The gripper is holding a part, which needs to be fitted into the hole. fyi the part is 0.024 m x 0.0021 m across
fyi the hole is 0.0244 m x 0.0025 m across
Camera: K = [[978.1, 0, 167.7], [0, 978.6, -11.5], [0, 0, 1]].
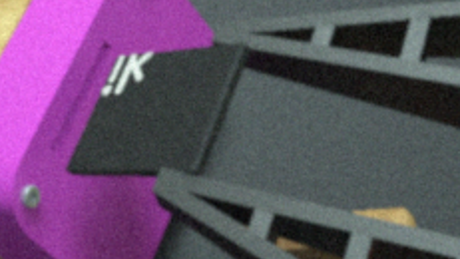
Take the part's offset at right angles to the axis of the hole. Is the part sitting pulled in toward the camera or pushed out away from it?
Pulled in toward the camera, 1.9 mm.

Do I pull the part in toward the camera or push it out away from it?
Push it out away from the camera, 1.9 mm.

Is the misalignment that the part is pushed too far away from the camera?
No

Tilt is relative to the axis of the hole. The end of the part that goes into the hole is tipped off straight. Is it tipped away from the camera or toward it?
away

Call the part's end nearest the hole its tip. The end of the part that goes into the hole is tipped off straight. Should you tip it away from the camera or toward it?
toward

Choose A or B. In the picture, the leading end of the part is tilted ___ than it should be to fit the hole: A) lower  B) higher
A

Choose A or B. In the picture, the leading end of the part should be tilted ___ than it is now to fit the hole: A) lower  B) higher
B

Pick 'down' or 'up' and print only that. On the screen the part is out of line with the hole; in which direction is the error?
down

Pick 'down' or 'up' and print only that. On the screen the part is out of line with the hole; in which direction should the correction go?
up
